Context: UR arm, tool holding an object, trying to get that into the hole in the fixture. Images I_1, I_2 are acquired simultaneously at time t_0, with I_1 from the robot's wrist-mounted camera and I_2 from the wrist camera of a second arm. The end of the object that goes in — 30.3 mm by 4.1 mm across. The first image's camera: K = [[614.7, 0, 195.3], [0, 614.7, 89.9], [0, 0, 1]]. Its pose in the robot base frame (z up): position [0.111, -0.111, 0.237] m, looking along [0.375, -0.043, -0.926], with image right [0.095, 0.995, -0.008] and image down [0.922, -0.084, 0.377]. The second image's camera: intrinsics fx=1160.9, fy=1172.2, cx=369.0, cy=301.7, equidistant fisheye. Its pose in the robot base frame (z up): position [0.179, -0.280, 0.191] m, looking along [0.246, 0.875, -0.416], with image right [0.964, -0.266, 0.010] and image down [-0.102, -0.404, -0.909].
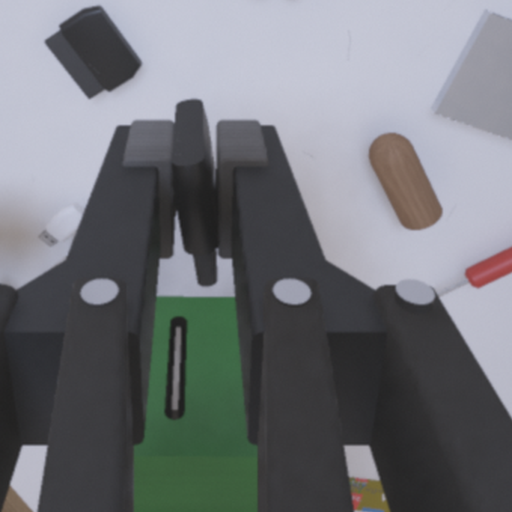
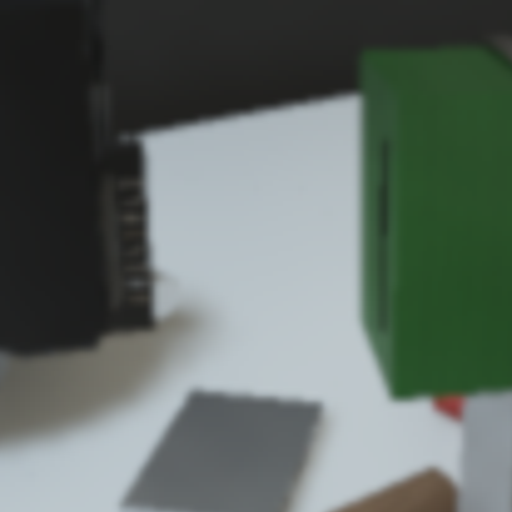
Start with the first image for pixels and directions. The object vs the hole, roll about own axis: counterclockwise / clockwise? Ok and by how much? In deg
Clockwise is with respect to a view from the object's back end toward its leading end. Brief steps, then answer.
Across its leading end, its midline runs from [197, 240] to [215, 238]
Matched to the hole, that would run from [197, 240] to [215, 238]
So it's rolled about 0°
Answer: 0 degrees
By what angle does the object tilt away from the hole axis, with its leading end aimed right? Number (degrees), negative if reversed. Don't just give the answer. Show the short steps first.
Leading end at [206, 239]
20 mm back along its center line: [193, 158]
If it were straight, that would be at [207, 157]
The difference has a component of 13.9 px left
At about 4.95 px/mm, that's 13.9 / 4.95 = 2.8 mm
Its back end leans asin(2.8 / 20) = 8° that way, so its leading end points right
Answer: 8
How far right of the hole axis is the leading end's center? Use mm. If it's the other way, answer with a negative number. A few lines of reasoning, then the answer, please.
Leading end at [206, 239], hole at [176, 362]
Gap along the axis ≈ 34.7 mm
Pushed straight in, it lands at [205, 362]
Its miss has a component of 28.7 px right
Scale that way ≈ 4.25 px/mm
Offset = 28.7 / 4.25 = 6.8 mm
Answer: 6.8
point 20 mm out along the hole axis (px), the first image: [175, 294]
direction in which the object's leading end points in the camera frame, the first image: [0.14, 0.91, 0.38]
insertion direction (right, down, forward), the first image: [0.00, 0.93, 0.38]
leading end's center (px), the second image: [148, 236]
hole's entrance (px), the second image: [383, 238]
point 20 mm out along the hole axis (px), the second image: [248, 246]
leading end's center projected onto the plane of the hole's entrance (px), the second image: [375, 223]
